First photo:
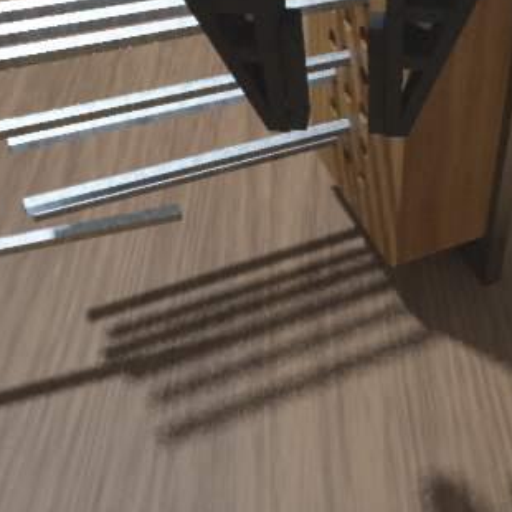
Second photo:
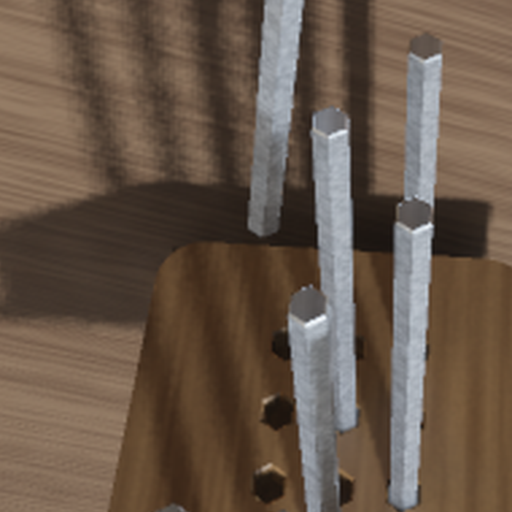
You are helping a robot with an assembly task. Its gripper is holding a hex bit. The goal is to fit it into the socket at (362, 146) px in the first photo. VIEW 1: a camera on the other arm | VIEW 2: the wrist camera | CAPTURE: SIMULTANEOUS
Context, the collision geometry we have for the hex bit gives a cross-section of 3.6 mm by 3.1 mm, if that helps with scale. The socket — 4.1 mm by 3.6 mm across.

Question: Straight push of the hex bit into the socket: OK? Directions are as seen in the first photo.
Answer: No. Swing the hex bit's rear end 4 deg down in the image and 4 deg toward the camera, pivoting on its tip. Shift the hex bit 3.1 mm up in the image and 2.7 mm toward the camera. Then push it straight in.
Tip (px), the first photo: [181, 211]
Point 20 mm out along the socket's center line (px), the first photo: [269, 171]
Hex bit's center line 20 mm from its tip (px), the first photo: [67, 233]
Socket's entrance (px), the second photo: [277, 411]
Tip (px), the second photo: [263, 222]
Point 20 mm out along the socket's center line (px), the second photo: [268, 337]
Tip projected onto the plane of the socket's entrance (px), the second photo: [282, 378]
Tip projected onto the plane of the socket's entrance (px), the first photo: [362, 161]
